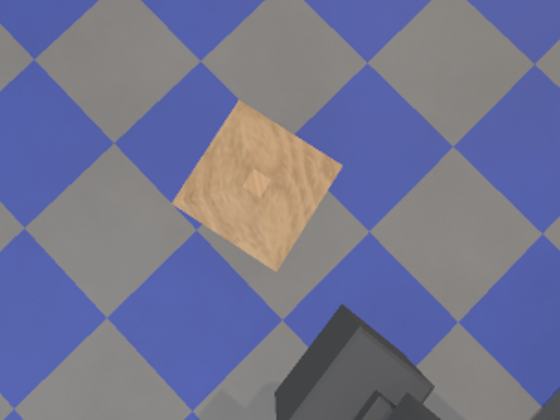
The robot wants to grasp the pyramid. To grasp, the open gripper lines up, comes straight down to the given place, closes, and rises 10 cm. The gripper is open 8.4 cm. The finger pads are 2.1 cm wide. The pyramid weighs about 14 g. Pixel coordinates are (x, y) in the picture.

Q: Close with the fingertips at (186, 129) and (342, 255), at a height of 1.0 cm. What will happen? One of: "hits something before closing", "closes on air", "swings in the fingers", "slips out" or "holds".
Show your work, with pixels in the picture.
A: Way in: clear.
The fingers overlap it by 1.0 cm from their tips.
They meet a corner or a slope.
That's too steep for friction to hold.
Answer: slips out
